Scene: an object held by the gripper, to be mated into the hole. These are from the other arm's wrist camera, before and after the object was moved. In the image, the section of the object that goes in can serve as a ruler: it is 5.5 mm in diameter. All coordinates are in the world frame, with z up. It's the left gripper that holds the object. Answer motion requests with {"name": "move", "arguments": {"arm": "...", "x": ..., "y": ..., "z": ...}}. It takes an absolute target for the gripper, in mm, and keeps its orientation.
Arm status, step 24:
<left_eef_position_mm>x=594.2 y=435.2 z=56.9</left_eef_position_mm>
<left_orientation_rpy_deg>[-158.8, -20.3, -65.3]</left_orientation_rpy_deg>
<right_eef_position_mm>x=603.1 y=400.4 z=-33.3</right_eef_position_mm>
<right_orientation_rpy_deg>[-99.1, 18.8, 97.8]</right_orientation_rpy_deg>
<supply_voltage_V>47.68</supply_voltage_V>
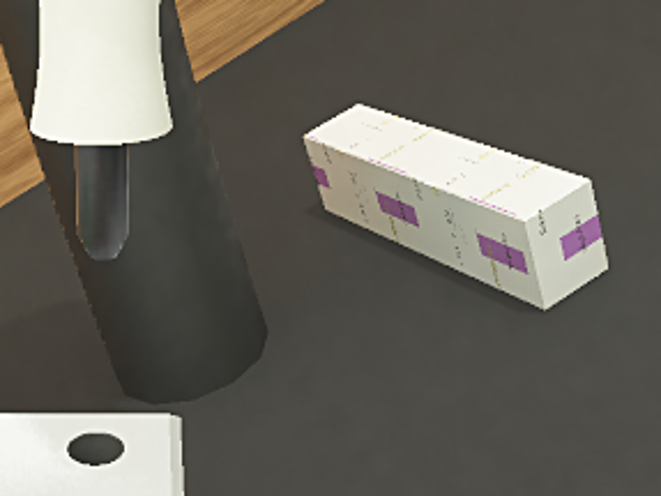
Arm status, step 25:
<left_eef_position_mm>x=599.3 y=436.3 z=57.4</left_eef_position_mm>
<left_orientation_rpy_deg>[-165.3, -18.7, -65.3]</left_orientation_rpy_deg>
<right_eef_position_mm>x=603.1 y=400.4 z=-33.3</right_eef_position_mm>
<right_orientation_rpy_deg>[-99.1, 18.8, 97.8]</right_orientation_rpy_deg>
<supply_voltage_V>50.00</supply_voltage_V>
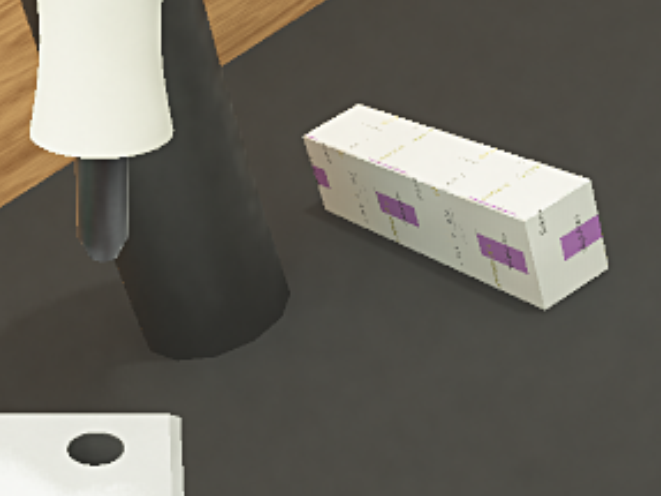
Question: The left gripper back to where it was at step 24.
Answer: {"name": "move", "arguments": {"arm": "left", "x": 594.2, "y": 435.2, "z": 56.9}}
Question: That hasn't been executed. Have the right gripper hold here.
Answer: {"name": "move", "arguments": {"arm": "right", "x": 603.1, "y": 400.4, "z": -33.3}}
